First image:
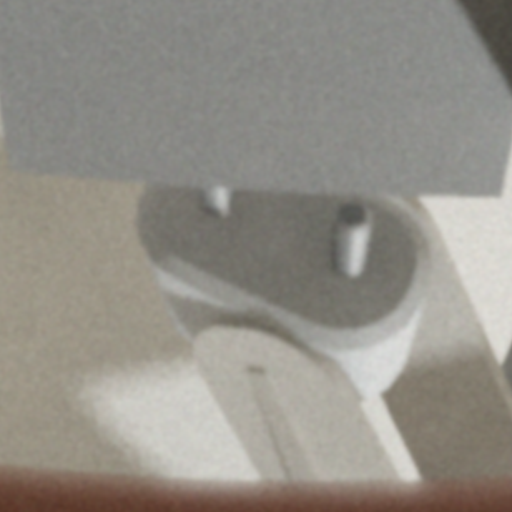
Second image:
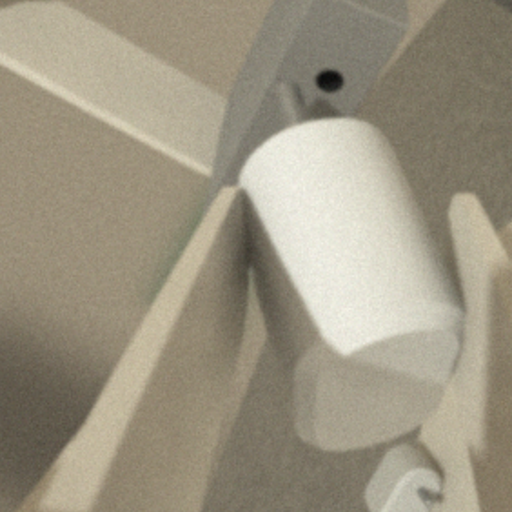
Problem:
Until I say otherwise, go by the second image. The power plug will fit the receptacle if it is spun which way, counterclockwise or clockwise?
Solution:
clockwise

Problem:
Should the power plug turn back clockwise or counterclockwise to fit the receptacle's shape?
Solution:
clockwise

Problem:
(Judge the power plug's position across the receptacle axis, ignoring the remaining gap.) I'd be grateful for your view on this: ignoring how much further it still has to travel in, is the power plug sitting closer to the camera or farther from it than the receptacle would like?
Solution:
closer

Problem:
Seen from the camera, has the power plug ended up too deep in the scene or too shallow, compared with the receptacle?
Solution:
Too shallow

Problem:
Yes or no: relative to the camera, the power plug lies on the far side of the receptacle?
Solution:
No

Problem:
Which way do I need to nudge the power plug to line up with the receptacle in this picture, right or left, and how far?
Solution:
Right, 3.3 mm

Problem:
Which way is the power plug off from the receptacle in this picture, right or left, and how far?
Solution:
Left, 3.3 mm

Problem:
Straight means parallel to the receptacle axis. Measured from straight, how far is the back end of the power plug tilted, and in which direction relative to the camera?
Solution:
5°, away from the camera

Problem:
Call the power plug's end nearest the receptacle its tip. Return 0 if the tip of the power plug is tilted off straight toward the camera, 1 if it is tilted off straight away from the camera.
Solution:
0

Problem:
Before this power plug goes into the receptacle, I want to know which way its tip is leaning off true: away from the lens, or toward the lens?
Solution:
Toward the lens

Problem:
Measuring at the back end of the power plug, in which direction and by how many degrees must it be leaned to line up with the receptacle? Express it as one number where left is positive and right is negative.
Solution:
+19°
